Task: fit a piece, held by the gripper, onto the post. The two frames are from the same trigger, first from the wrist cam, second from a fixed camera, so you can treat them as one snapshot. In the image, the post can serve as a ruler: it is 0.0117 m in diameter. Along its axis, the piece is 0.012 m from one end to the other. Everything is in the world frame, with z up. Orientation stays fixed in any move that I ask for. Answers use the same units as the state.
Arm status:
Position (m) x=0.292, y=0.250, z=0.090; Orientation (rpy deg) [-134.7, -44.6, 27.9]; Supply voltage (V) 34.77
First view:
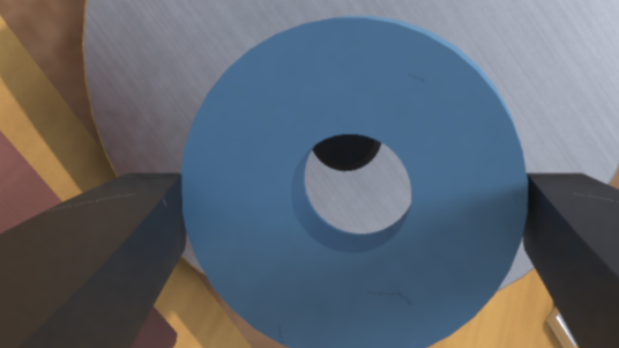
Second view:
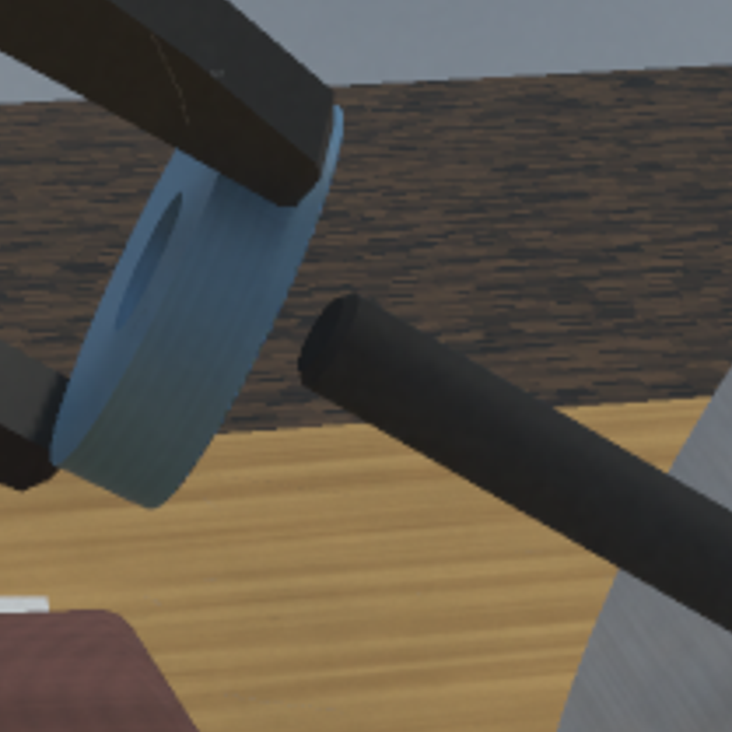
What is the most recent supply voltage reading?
34.77 V
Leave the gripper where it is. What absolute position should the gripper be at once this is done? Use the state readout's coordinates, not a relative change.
x=0.292, y=0.250, z=0.090
